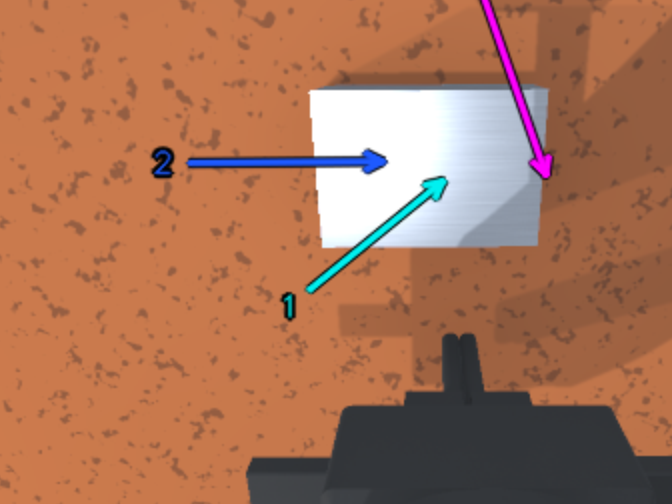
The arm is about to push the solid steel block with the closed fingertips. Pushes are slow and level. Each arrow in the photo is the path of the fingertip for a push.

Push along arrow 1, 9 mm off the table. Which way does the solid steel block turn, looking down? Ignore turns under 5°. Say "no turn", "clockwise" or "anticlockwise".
no turn
